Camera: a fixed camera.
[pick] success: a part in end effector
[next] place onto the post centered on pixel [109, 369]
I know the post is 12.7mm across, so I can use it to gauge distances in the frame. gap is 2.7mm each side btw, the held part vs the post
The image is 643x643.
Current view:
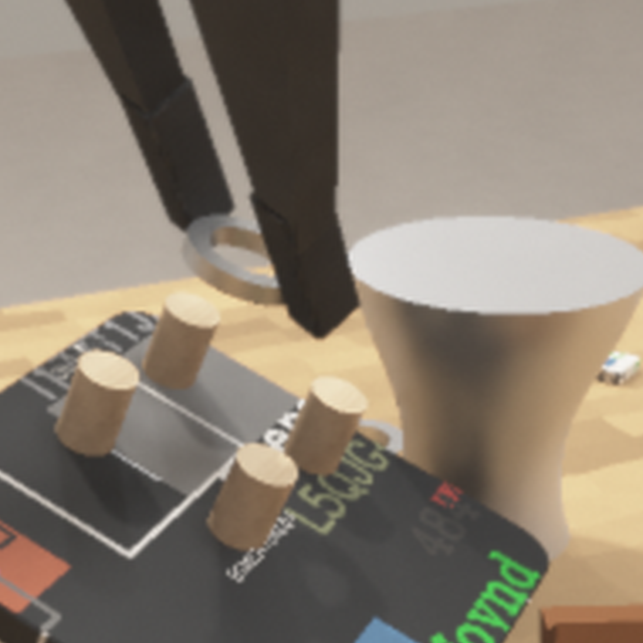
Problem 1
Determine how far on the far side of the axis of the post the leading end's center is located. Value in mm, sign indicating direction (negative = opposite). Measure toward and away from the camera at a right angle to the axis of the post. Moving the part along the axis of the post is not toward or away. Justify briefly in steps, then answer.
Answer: Leading end at (244, 269), post at (109, 369)
Gap along the axis ≈ 21.1 mm
Pushed straight on, it lands at (210, 353)
Its miss has a component of 51.2 px away from the camera
Scale that way ≈ 2.51 px/mm
Offset = 51.2 / 2.51 = 20.4 mm
So: 20.4
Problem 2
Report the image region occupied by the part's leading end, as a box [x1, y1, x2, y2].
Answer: [181, 234, 307, 307]
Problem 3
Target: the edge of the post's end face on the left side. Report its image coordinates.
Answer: (79, 358)
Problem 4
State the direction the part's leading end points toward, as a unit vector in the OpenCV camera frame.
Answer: [-0.29, 0.75, 0.59]
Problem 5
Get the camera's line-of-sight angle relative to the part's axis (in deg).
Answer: 64
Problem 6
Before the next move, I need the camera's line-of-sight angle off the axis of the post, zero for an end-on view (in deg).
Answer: 58
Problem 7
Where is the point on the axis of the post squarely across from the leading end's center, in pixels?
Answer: (140, 281)
